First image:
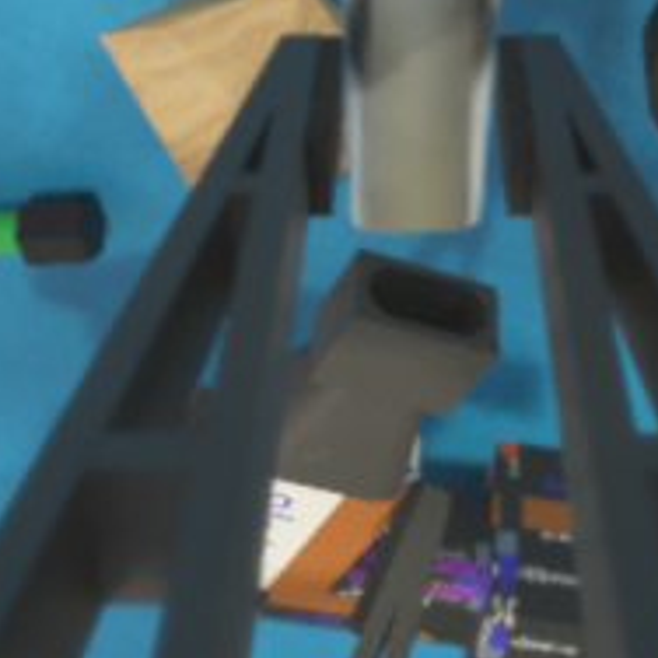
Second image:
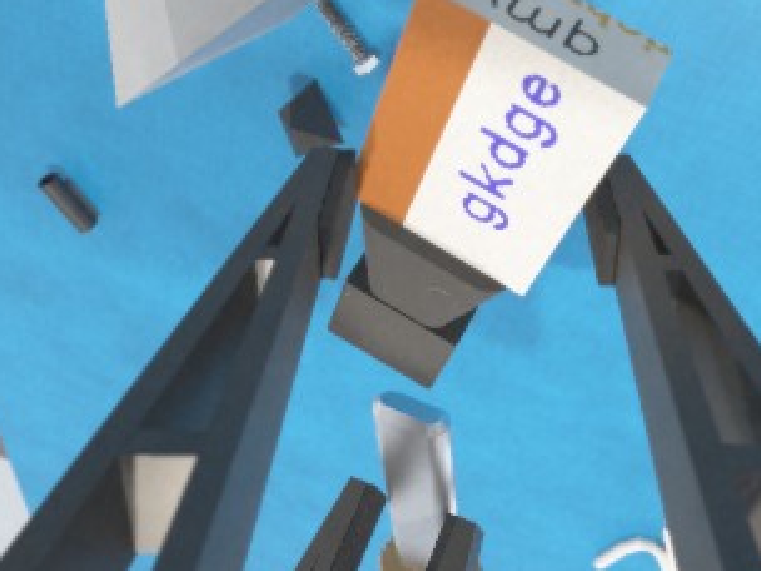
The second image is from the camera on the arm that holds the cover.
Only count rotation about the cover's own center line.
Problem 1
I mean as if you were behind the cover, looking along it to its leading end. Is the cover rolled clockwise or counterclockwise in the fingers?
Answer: clockwise
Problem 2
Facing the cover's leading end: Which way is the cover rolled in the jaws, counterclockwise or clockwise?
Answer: counterclockwise
